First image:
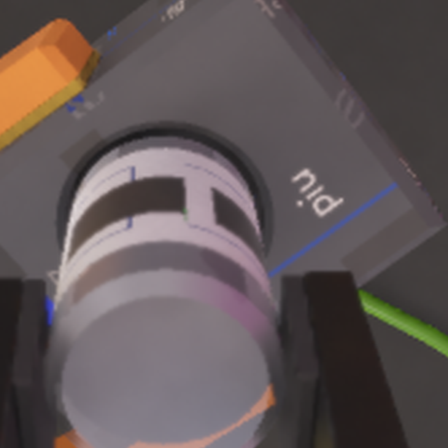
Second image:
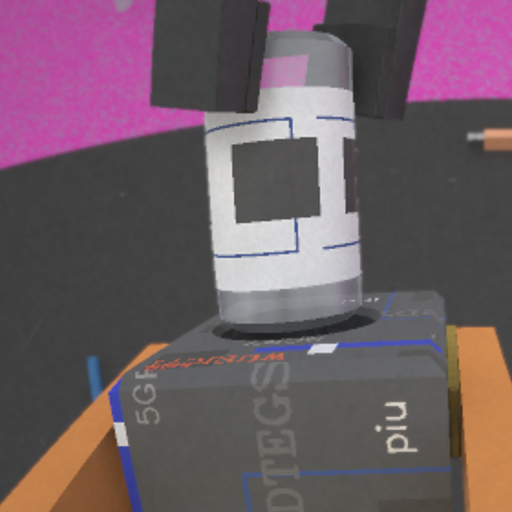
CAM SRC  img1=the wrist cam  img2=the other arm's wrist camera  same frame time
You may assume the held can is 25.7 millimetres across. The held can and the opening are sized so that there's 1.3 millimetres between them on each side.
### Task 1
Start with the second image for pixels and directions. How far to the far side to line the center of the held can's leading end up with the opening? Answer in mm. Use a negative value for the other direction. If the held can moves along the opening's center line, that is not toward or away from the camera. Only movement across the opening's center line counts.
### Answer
-1
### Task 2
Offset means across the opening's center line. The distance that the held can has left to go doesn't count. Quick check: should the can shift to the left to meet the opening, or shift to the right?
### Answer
It should shift to the right.
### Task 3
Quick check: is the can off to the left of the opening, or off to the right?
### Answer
It's off to the left.
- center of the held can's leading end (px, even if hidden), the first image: x=163, y=218
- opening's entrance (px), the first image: x=165, y=225
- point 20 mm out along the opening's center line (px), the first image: x=166, y=282
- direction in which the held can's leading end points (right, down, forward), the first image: [-0.04, -0.34, 0.94]
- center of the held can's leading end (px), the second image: x=292, y=319
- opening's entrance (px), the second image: x=297, y=321
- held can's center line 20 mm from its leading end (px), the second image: x=283, y=208
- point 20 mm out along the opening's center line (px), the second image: x=289, y=209
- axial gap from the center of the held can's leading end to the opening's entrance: 0 mm
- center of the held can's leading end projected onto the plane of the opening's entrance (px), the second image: x=292, y=320
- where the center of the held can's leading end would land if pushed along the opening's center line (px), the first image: x=163, y=218
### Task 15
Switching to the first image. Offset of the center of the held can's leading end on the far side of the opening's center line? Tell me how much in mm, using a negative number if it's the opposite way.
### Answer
-1
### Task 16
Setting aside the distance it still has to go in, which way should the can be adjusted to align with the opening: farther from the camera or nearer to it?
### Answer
Farther
